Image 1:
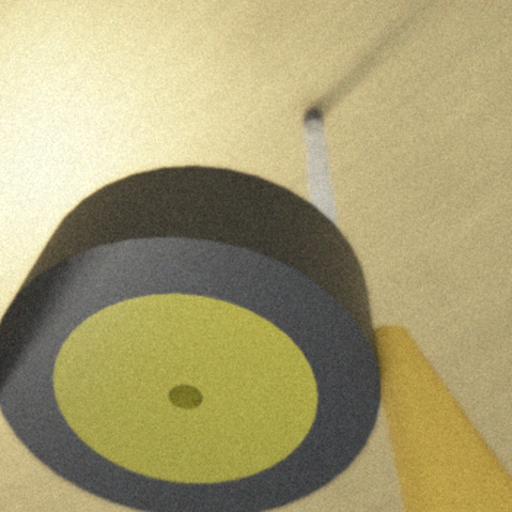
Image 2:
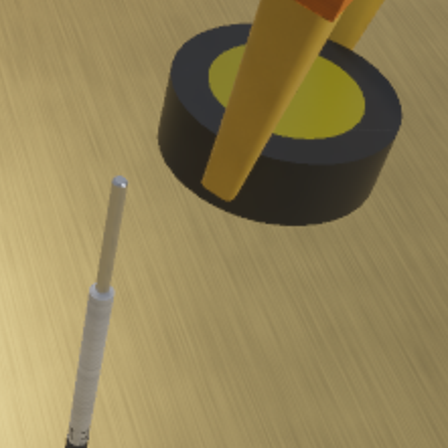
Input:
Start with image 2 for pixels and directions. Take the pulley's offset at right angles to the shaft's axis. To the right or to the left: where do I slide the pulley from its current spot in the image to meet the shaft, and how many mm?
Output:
To the left, 31.8 mm
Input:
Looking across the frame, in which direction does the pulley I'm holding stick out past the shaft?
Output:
To the right.
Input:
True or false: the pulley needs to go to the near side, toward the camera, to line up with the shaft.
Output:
True
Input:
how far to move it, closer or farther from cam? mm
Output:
closer, 13.7 mm
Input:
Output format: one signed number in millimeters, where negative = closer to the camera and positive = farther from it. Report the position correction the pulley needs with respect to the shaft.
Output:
-13.7
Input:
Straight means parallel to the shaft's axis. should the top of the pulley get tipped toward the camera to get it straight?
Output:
yes
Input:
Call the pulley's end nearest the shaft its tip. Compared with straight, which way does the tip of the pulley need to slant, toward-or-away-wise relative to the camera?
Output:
Away from the camera
